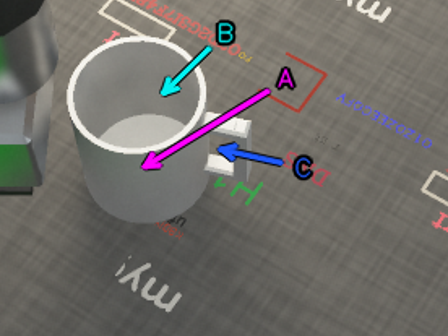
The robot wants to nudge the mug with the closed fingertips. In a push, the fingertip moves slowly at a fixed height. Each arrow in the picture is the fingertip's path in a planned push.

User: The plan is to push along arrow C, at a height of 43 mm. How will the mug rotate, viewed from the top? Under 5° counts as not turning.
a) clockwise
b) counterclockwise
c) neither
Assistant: c
